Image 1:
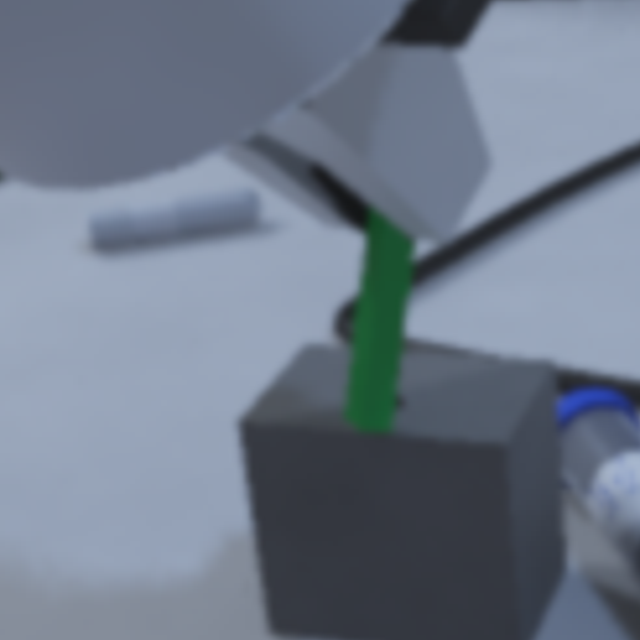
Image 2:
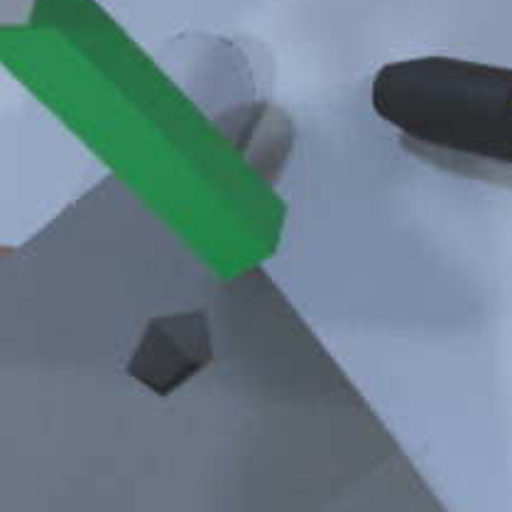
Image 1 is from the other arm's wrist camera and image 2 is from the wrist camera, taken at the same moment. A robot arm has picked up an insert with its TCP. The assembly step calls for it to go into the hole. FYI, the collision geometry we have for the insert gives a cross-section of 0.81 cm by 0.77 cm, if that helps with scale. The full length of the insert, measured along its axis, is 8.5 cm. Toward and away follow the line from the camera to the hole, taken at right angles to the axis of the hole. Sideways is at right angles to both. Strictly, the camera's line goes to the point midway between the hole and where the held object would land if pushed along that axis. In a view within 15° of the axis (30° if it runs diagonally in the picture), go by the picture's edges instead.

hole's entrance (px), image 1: [381, 403]
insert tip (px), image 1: [371, 421]
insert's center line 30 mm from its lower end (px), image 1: [392, 241]
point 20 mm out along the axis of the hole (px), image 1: [369, 289]
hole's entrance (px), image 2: [171, 350]
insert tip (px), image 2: [248, 239]
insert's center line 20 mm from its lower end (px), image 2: [89, 77]
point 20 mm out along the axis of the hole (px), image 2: [36, 209]
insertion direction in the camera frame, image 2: [0.58, 0.53, 0.62]
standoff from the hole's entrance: 2 mm
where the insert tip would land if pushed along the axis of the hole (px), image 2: [260, 255]
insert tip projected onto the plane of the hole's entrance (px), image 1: [372, 434]
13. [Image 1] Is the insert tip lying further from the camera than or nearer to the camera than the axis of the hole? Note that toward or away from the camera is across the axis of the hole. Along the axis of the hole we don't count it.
nearer
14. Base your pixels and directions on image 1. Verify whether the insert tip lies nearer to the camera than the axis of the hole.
yes
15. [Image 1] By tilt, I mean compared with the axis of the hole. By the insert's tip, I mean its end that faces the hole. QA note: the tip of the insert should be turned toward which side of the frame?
Right
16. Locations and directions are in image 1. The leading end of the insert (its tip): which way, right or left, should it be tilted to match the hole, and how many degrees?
Right, 12°
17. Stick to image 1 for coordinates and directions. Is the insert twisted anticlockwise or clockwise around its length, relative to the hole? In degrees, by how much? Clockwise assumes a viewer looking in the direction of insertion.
clockwise, 22°
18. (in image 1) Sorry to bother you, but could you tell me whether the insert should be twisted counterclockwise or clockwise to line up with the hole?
Counterclockwise
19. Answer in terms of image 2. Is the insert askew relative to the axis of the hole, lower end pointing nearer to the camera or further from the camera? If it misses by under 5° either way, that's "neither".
nearer
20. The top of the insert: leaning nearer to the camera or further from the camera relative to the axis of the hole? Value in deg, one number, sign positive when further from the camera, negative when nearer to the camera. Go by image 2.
11
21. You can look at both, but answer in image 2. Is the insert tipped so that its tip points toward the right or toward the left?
Its tip points toward the right.
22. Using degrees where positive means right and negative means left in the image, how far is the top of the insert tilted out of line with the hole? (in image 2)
-4°
